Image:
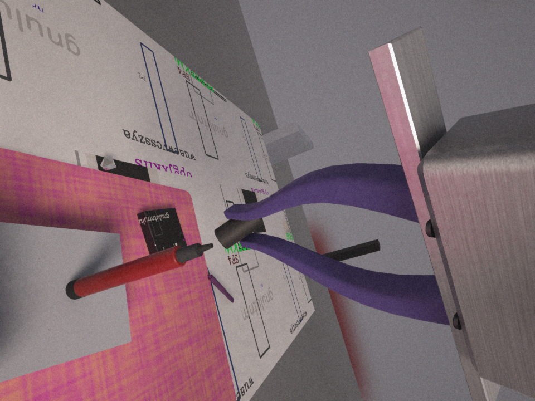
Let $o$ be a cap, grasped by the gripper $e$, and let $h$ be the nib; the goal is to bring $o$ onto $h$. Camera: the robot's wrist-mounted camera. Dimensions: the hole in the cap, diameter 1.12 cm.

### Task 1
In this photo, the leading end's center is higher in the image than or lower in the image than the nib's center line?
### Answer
higher
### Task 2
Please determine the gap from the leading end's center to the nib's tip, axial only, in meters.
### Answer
0.0049 m
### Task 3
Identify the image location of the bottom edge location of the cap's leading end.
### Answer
(227, 249)
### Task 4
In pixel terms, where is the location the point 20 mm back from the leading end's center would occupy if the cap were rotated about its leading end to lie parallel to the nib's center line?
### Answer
(248, 230)
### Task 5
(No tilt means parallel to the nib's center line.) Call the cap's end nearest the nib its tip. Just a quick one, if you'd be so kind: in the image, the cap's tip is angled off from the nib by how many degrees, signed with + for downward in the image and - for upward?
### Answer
+16°
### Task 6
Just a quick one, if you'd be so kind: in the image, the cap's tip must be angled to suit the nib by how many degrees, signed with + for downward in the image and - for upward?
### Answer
-16°
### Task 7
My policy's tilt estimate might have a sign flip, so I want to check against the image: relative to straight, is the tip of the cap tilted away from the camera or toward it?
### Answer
The tip is tilted toward the camera.
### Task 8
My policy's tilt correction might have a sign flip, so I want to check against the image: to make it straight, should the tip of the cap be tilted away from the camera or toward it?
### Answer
The tip should be tilted away from the camera.
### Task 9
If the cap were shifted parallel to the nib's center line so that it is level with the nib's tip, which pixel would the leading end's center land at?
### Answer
(214, 241)
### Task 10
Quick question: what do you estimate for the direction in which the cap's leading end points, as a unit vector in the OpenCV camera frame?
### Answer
[-0.82, 0.56, 0.03]
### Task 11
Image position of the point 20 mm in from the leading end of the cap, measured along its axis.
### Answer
(246, 221)
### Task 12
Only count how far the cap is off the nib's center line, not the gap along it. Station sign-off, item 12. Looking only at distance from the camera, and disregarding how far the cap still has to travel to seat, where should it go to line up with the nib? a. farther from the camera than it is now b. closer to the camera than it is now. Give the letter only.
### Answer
b
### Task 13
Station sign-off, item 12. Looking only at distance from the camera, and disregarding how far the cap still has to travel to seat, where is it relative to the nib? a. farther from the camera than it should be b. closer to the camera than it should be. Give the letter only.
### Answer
a
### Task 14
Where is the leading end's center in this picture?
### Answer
(220, 239)
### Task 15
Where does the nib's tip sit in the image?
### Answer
(212, 245)
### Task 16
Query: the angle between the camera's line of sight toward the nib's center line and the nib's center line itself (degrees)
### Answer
60°
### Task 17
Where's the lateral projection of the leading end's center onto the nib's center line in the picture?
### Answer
(218, 243)
